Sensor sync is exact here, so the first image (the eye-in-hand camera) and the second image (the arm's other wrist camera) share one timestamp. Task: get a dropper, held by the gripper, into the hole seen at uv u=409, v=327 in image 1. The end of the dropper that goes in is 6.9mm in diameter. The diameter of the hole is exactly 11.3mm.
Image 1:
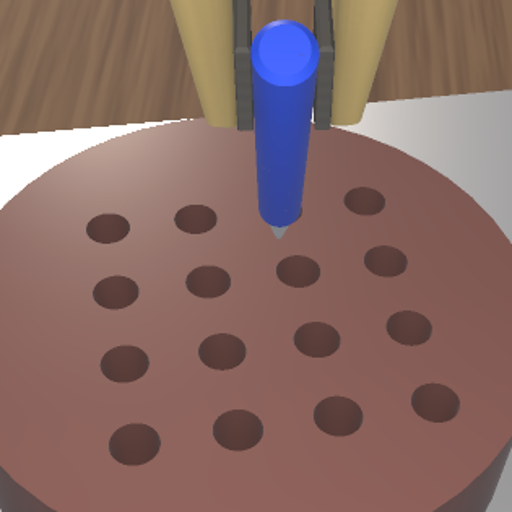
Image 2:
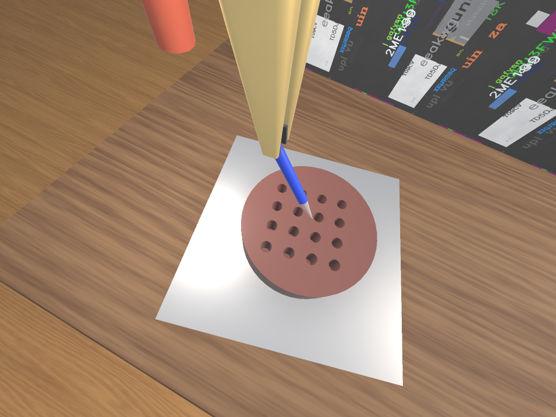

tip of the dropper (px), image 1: [278, 235]
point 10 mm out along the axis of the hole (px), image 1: [414, 299]
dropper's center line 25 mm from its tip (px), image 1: [279, 207]
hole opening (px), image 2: [288, 252]
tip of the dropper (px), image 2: [311, 218]
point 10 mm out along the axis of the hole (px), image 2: [290, 250]
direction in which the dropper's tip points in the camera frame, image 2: [0.40, 0.60, 0.70]
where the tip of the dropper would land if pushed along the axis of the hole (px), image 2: [305, 227]
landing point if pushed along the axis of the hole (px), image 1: [276, 308]
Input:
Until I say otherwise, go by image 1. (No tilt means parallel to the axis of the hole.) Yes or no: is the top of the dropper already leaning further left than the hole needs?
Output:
no
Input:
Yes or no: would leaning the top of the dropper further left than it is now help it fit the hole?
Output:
yes
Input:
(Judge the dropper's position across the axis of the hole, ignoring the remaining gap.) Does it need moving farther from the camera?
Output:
No.
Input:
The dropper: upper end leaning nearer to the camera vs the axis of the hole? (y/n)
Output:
yes
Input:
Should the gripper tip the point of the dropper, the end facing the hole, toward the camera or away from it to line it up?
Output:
Toward the camera
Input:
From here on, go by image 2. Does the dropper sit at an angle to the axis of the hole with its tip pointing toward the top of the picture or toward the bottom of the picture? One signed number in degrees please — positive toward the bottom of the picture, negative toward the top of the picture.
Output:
14
